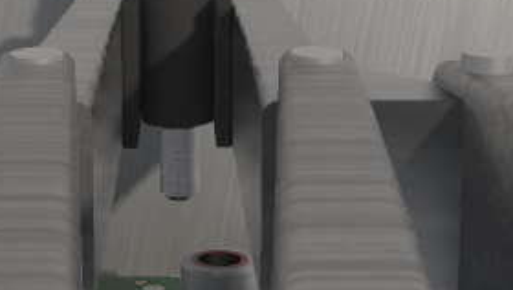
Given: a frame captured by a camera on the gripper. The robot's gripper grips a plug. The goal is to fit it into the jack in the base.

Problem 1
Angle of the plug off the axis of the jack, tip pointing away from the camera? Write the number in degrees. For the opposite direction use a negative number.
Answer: 2
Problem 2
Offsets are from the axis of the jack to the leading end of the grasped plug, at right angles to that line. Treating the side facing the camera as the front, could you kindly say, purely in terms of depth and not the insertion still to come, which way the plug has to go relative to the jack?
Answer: Toward the front
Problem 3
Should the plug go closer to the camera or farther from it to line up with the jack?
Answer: Closer
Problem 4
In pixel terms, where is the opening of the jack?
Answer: [219, 259]
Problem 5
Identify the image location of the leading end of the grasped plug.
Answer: [180, 196]
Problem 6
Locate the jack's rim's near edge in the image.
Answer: [220, 266]
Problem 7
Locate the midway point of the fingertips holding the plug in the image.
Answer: [177, 52]
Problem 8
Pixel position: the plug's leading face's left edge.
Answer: [166, 196]
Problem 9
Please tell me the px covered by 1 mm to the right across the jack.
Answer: 7.5
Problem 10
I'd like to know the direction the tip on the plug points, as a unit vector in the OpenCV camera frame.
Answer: [0.02, 1.00, 0.08]
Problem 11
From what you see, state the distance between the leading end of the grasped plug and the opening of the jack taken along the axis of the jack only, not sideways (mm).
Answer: 6.3 mm
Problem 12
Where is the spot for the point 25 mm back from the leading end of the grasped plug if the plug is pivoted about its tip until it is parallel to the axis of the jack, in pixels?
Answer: [179, 17]
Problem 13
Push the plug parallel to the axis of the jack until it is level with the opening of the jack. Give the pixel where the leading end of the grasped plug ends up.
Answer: [180, 241]
